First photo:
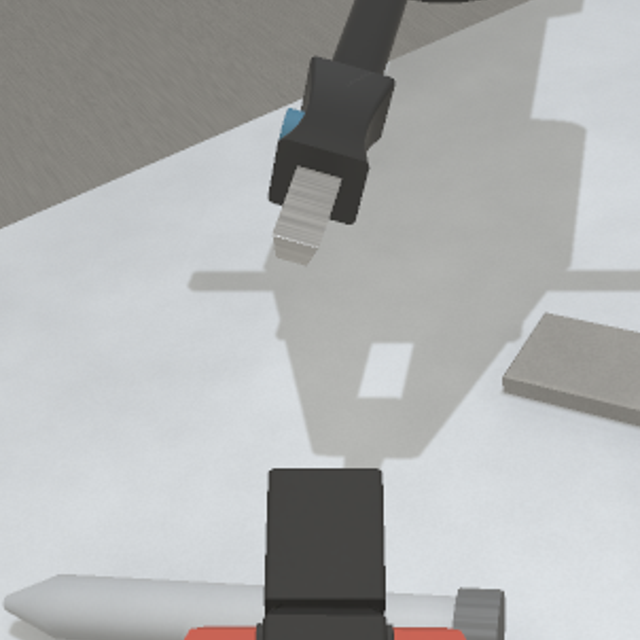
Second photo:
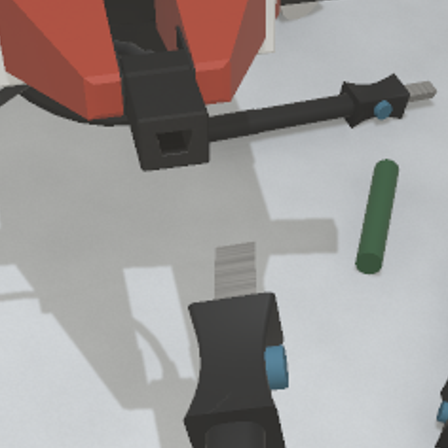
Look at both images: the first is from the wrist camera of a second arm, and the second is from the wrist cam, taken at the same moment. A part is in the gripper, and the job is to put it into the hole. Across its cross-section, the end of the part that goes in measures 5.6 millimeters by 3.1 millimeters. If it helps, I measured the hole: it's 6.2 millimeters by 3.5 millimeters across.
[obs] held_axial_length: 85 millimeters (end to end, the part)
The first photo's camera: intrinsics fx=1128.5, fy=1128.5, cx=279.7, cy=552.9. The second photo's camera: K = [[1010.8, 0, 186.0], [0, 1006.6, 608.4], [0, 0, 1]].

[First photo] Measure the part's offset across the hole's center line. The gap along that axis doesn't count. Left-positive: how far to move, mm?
-4 mm

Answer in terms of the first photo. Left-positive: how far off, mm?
4 mm

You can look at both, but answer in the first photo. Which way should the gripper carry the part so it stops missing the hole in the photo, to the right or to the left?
It should carry it to the right.

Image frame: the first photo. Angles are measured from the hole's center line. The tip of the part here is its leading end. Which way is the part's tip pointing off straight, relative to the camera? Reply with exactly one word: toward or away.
toward

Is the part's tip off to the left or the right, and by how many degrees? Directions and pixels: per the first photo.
The left, 11.6°

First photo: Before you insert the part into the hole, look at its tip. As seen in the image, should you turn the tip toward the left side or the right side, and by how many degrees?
The right side, 11.6 degrees

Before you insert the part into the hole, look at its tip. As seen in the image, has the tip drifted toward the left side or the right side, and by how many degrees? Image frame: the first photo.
The left side, 11.6 degrees
